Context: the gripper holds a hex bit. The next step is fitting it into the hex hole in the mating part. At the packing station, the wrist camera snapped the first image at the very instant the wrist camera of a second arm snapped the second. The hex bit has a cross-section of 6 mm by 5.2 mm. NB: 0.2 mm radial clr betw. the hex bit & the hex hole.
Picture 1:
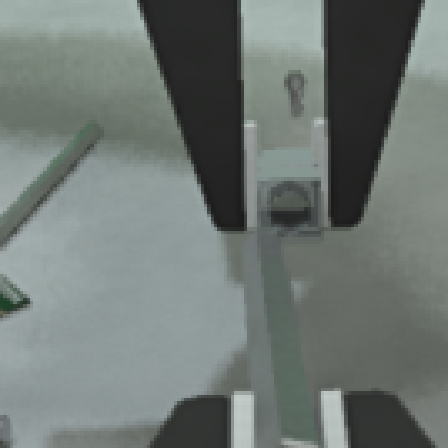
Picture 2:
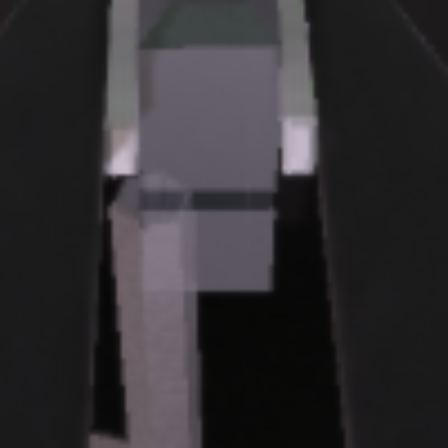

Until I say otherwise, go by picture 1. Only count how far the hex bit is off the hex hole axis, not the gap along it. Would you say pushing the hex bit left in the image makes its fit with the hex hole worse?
Yes
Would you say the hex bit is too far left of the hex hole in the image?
Yes
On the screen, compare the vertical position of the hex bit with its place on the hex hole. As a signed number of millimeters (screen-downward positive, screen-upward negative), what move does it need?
-5 mm
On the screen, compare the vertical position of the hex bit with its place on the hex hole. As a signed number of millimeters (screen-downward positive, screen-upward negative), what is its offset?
+5 mm
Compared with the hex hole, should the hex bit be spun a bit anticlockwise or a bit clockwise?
clockwise
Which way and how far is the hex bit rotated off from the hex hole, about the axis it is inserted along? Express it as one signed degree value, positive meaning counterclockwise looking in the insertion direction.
+17.1°
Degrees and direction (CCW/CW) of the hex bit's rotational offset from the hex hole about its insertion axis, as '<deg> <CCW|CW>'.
17.1 CCW
